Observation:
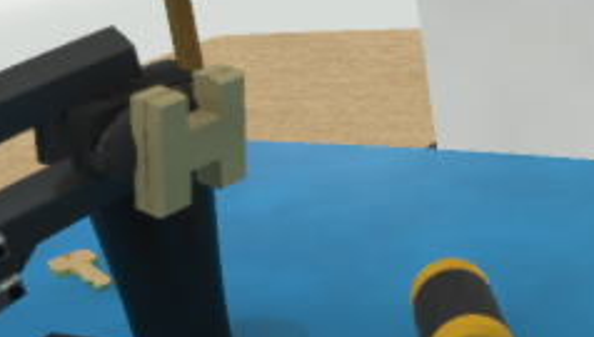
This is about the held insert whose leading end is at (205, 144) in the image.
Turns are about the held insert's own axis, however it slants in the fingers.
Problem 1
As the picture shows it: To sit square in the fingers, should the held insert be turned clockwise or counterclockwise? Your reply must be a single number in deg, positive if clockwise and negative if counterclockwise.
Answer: -16
